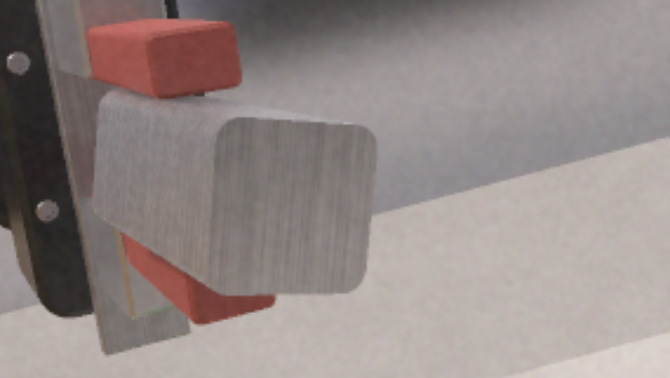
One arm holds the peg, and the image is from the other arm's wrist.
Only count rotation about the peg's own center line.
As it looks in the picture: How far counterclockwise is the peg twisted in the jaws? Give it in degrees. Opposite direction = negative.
-14
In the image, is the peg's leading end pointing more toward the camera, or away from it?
Toward
